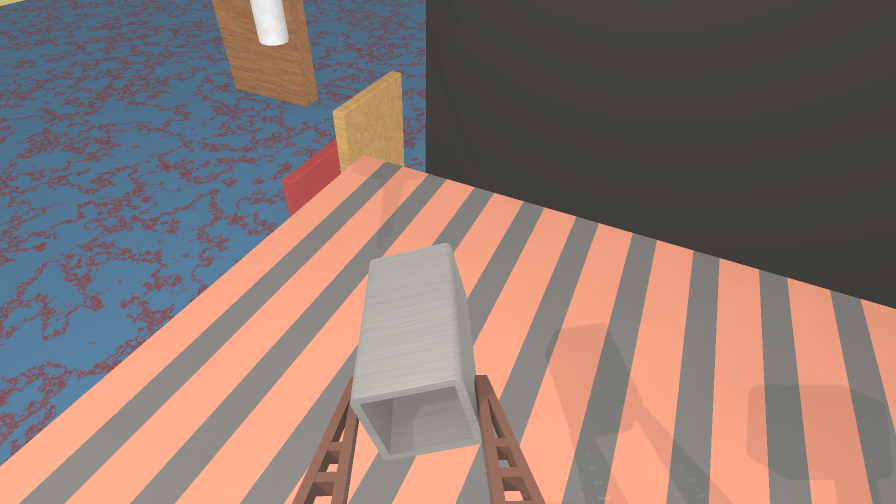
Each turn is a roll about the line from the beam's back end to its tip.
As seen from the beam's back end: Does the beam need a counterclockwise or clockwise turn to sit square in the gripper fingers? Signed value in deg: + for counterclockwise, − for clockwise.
-16
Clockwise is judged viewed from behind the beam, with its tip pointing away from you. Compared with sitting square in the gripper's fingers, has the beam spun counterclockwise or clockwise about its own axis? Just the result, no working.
Counterclockwise
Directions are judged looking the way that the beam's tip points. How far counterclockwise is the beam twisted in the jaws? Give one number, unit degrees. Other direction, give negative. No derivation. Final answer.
16
